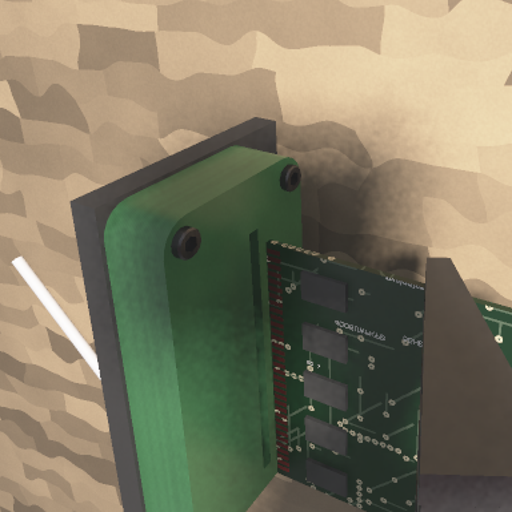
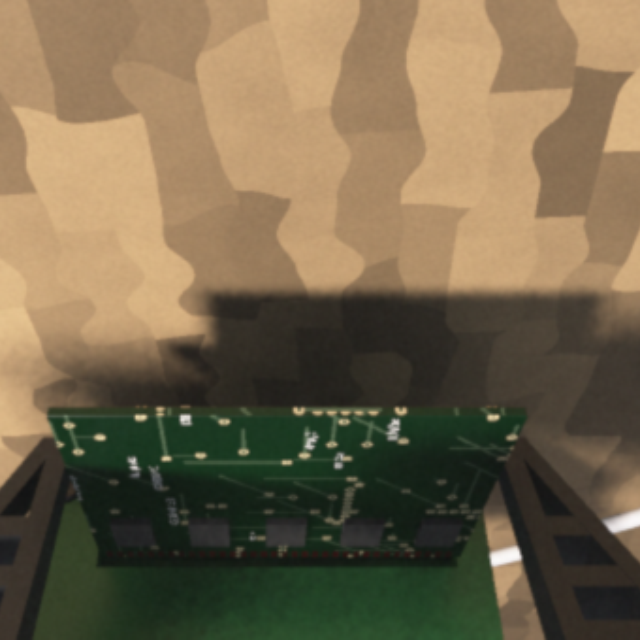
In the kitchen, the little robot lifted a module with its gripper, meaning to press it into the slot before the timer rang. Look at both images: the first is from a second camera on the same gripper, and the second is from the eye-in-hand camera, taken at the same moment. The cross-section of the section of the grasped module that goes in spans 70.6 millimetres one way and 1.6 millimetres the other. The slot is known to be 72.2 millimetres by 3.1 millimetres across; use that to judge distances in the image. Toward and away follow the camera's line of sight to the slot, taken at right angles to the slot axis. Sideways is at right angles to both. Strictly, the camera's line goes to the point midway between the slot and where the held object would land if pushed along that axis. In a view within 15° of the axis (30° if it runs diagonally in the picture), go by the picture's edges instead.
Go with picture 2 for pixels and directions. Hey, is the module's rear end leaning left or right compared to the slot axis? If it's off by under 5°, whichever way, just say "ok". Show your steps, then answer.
Leading end at [280, 553]
50 mm back along its center line: [285, 449]
If it were straight, that would be at [285, 449]
The difference has a component of 0.0 px left
At about 6.34 px/mm, that's 0.0 / 6.34 = 0.0 mm
Its rear end leans asin(0.0 / 50) = 0° that way
So: ok
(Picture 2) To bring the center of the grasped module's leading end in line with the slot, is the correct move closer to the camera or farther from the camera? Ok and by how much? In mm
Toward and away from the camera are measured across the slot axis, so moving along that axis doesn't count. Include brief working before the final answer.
Picture 2: leading end at [280, 553], slot at [277, 559]
Picture 1: leading end at [273, 364], slot at [260, 357]
Let g be the gap along the axis, d the offset away from picture 2's camera, and s the offset to the right in picture 2
s ≈ 0.6 mm
In picture 2 it looks 1.1 mm out along the axis: 0.29 g + 0.96 d - 0.01 s = 1.1
In picture 1 it looks 3.6 mm out along the axis: 0.87 g + 0.36 d + 0.33 s = 3.6
Solving: g = 3.9 mm, d = 0.0 mm
So: 0.0 mm
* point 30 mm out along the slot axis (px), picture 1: [366, 396]
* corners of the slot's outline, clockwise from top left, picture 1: [249, 234], [257, 228], [270, 461], [263, 469]
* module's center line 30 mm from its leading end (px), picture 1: [381, 404]
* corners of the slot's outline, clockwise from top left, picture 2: [98, 550], [455, 550], [458, 567], [96, 567]
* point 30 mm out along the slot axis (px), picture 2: [279, 504]
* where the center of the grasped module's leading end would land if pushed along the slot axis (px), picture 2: [280, 559]
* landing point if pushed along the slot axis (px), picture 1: [260, 360]
